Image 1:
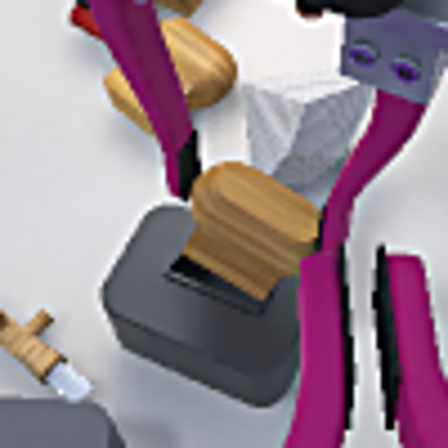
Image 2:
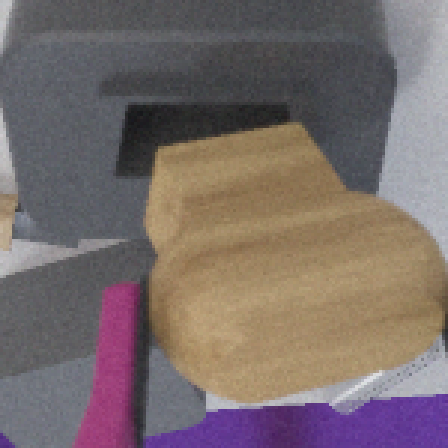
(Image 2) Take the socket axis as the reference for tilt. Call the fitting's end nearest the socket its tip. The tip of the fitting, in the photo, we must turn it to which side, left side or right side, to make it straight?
right
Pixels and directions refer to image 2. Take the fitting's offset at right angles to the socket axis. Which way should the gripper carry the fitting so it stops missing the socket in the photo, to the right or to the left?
It should carry it to the left.
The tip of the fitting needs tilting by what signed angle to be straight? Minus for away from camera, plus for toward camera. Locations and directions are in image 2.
+5°
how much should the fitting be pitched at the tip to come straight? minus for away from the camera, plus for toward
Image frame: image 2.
+5°
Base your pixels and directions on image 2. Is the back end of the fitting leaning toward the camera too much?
Yes
